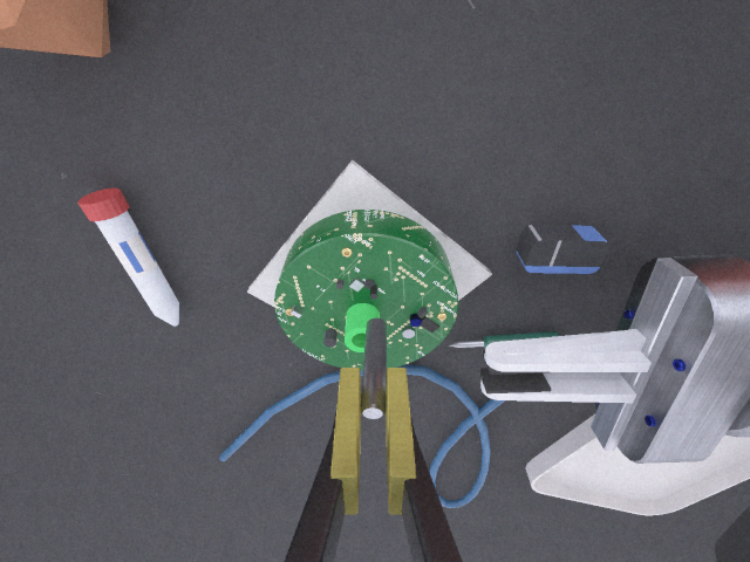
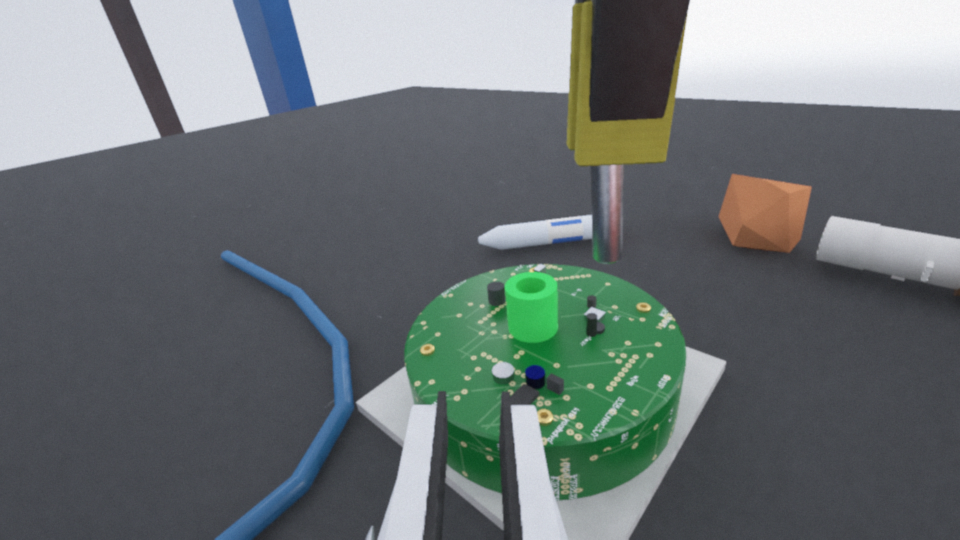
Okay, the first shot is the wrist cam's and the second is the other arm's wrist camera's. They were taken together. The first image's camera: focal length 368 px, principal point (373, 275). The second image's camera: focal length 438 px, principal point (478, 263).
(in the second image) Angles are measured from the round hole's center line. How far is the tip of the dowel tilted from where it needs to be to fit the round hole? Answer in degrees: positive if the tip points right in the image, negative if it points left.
+2°

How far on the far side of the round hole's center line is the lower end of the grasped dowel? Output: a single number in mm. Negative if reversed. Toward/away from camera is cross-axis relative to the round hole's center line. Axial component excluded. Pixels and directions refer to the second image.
-3.4

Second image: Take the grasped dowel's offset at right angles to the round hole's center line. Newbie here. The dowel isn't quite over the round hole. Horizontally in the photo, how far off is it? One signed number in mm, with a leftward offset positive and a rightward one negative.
-22.5 mm
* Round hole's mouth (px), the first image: (362, 340)
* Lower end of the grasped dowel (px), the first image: (376, 323)
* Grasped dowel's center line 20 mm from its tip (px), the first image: (374, 365)
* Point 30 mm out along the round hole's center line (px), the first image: (360, 397)
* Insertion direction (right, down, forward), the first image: [0.00, -0.60, 0.80]
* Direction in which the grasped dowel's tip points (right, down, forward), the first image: [0.04, -0.63, 0.77]
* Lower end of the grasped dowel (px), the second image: (607, 258)
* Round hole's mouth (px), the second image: (530, 285)
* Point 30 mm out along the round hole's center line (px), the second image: (526, 195)
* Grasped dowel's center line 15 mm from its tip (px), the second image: (607, 209)
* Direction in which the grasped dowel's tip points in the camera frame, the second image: [0.14, 0.88, 0.45]
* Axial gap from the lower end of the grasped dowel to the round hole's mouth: 11.3 mm
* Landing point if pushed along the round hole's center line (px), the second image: (605, 291)
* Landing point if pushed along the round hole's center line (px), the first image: (376, 304)
